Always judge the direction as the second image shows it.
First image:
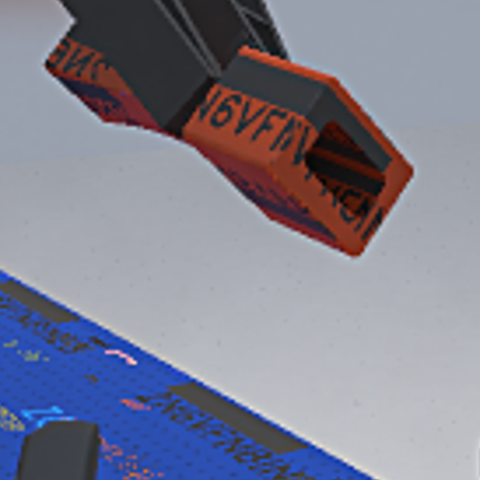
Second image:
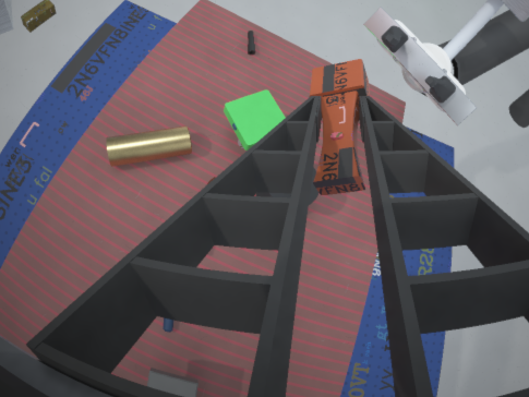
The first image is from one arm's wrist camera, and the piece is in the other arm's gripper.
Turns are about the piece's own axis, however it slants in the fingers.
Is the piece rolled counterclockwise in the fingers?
yes
